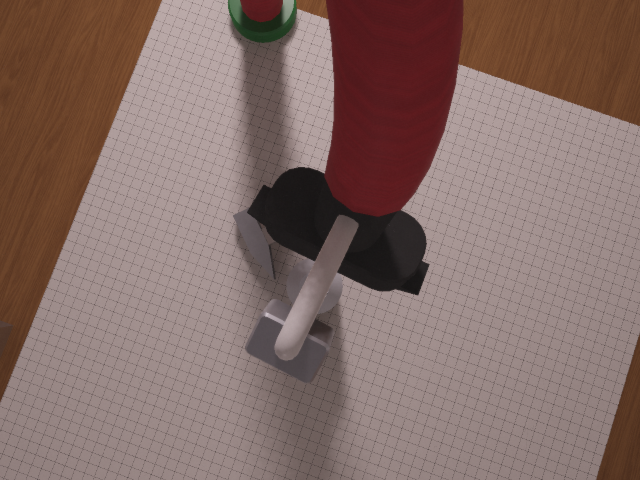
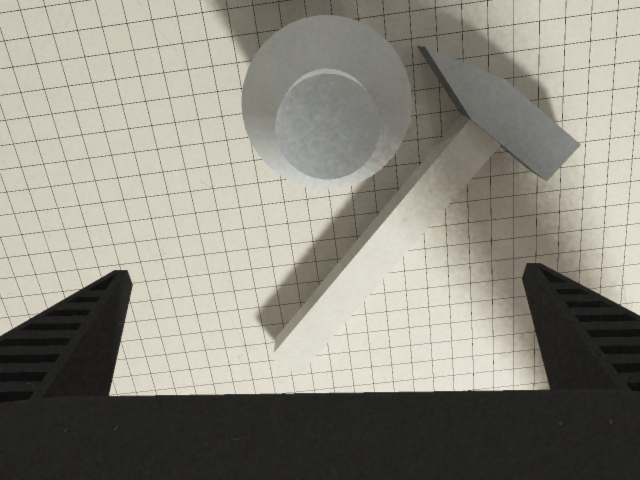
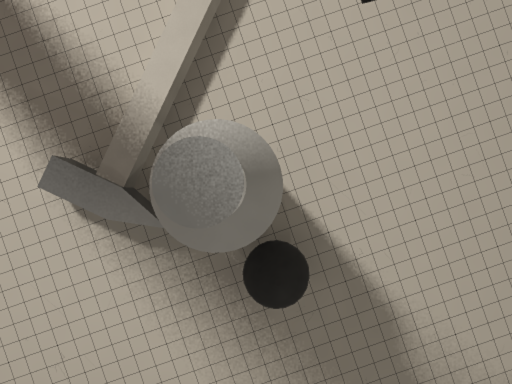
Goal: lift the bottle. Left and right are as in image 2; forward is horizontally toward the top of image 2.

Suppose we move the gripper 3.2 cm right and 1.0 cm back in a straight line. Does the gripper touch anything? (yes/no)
no
